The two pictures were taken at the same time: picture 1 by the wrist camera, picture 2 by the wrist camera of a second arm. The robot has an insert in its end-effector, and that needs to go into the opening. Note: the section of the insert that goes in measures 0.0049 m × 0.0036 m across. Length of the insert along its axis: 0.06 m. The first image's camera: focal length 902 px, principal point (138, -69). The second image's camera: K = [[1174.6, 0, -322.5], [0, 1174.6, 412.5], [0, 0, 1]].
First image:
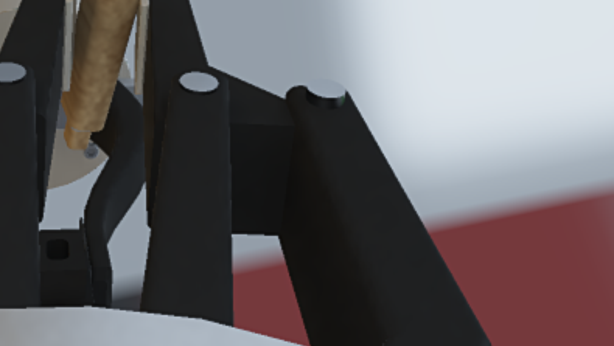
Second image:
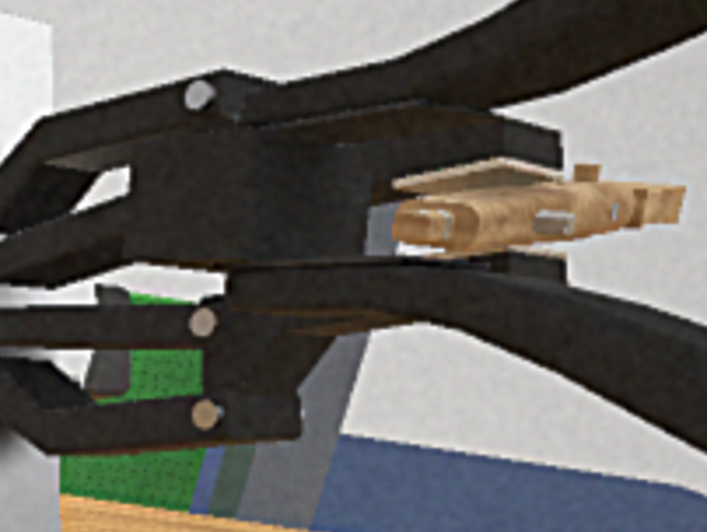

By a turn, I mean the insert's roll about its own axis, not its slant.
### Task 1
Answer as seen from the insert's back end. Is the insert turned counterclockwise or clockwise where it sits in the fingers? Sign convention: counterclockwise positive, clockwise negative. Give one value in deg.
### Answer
17

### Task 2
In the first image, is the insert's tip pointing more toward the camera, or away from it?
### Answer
Away

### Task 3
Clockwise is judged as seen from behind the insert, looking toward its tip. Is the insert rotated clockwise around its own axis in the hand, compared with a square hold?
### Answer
No
